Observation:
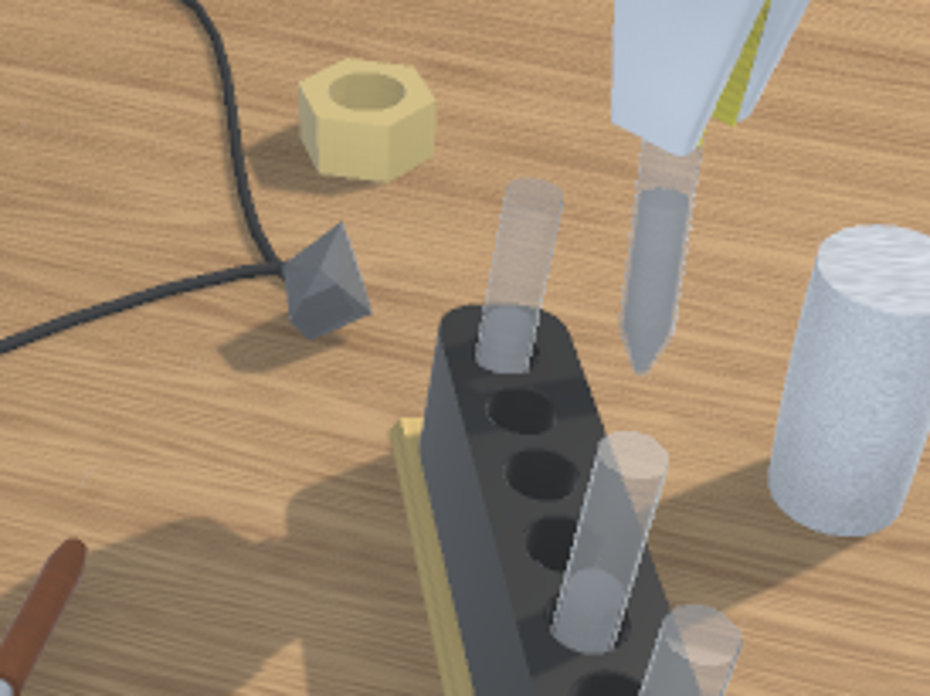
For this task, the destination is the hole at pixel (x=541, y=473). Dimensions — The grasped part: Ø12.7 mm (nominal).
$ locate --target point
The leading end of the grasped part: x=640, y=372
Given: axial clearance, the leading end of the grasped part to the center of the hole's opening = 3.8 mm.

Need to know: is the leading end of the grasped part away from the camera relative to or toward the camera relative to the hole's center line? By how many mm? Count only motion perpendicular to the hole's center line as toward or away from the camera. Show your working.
Tip at x=640, y=372, hole at x=541, y=473
Gap along the axis ≈ 3.8 mm
Pushed straight in, it lands at x=636, y=385
Its miss has a component of 108.7 px away from the camera
Scale that way ≈ 2.83 px/mm
Offset = 108.7 / 2.83 = 38.4 mm
=> away, 38.4 mm
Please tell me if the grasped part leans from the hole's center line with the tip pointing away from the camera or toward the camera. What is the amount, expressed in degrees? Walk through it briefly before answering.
If it were straight, the grasped part would be seen about 53° from end-on
It's seen about 59° from end-on
Its back end leans 59 - 53 = 6° away from the camera, so its tip points toward the camera
=> toward, 6°
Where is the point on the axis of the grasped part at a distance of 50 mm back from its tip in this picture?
x=668, y=172
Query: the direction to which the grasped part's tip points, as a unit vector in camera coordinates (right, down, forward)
[-0.07, 0.84, 0.55]
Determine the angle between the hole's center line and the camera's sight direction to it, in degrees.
49°
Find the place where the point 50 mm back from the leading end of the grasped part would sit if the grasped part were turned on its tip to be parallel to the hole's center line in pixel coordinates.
x=690, y=187
